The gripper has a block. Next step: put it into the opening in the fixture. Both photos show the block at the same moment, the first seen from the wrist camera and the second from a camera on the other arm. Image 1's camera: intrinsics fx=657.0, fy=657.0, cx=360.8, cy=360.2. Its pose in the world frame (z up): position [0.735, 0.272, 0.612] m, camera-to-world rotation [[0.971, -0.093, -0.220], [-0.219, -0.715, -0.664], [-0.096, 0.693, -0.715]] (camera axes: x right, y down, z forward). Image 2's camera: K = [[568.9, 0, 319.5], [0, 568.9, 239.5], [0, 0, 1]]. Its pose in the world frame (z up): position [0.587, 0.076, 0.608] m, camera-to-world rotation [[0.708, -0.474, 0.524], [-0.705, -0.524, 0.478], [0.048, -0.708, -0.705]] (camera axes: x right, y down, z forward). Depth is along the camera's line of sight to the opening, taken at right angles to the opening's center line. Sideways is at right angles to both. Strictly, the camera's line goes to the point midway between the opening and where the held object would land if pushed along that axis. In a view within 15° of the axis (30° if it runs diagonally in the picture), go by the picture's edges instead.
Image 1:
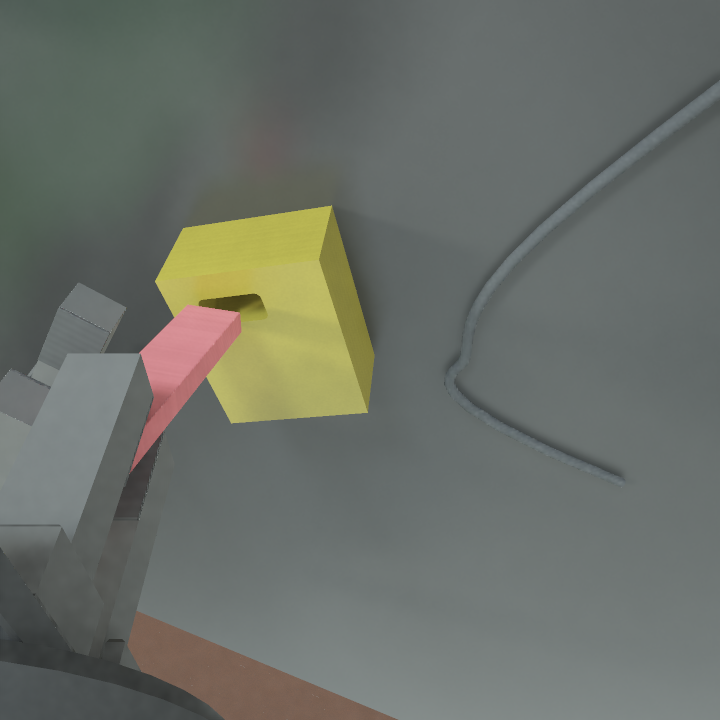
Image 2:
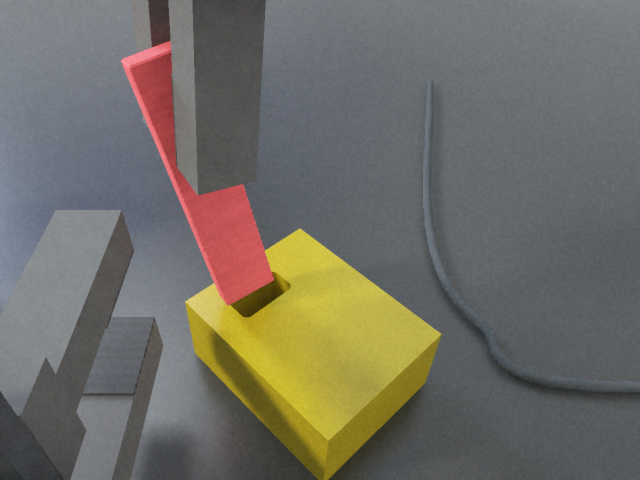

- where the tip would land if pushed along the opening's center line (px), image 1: x=218, y=307
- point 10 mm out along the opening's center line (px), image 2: x=259, y=272
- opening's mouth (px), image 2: x=260, y=293
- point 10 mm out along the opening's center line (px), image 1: x=224, y=332
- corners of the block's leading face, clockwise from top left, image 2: x=220, y=295, x=264, y=271, x=273, y=280, x=228, y=305
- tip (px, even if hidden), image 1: x=214, y=317

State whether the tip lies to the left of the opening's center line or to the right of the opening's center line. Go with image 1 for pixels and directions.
left
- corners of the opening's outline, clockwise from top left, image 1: x=196, y=300, x=259, y=292, x=269, y=318, x=208, y=325
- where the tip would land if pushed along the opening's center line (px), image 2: x=247, y=297
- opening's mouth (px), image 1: x=233, y=309
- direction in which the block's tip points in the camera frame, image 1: [0.24, -0.53, 0.82]
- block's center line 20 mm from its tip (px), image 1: x=182, y=354
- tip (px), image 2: x=247, y=287

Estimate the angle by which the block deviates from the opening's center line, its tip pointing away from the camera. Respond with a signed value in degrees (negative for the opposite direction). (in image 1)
7

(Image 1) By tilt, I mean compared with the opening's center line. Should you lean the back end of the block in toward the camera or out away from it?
away
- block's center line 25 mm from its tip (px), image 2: x=223, y=224

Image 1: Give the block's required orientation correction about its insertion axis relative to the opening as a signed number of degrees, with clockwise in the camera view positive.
-13°

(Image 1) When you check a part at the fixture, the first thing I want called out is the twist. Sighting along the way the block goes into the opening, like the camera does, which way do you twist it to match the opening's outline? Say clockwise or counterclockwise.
counterclockwise

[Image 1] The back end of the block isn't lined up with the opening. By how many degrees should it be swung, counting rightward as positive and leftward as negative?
+12°

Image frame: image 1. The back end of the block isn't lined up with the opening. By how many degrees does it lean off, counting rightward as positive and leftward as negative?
-12°

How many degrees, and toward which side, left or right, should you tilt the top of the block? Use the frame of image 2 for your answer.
12 degrees, right

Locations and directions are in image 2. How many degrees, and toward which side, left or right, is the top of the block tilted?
12 degrees, left
